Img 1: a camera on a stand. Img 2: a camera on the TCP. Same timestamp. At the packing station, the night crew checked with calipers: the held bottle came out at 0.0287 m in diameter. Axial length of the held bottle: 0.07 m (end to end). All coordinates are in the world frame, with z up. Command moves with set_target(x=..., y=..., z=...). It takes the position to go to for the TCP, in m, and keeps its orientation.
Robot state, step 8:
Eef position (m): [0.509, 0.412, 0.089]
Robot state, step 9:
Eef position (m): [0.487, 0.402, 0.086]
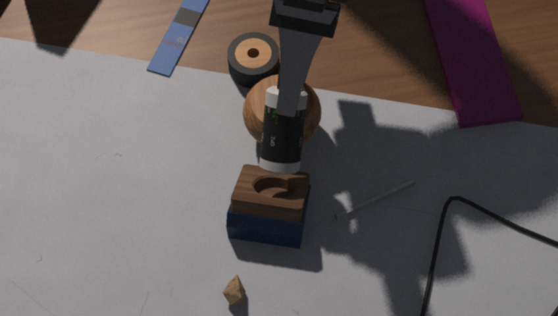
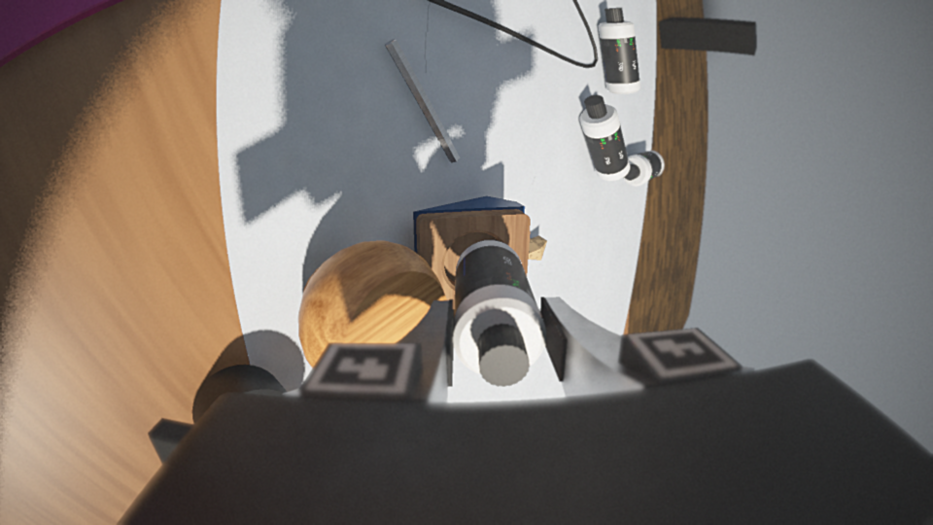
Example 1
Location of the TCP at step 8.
[0.509, 0.412, 0.089]
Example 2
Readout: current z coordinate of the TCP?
0.086
